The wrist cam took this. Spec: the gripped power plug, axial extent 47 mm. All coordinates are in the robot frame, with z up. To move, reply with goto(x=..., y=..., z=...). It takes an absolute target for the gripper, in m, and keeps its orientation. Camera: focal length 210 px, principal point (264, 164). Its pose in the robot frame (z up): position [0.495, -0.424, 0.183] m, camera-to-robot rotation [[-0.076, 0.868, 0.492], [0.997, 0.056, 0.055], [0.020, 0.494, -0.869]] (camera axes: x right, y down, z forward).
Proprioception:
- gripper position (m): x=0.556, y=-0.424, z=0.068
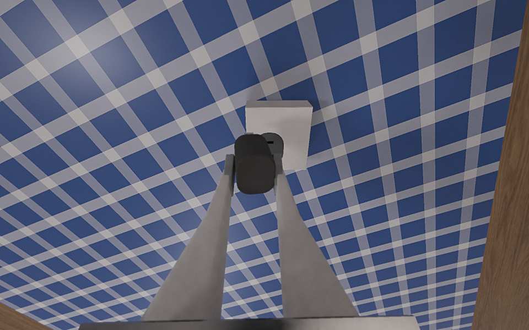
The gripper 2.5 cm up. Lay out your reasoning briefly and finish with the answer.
Now at x=0.556, y=-0.424, z=0.068
Move by x=0.000, y=0.000, z=0.025
x: 0.556 + 0.000 = 0.556
y: -0.424 + 0.000 = -0.424
z: 0.068 + 0.025 = 0.093
Final answer: goto(x=0.556, y=-0.424, z=0.093)

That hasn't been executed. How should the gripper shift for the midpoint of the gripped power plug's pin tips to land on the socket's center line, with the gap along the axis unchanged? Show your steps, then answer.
Now at x=0.556, y=-0.424, z=0.068
Move by x=0.014, y=0.017, z=0.000
x: 0.556 + 0.014 = 0.570
y: -0.424 + 0.017 = -0.407
z: 0.068 + 0.000 = 0.068
Final answer: goto(x=0.570, y=-0.407, z=0.068)
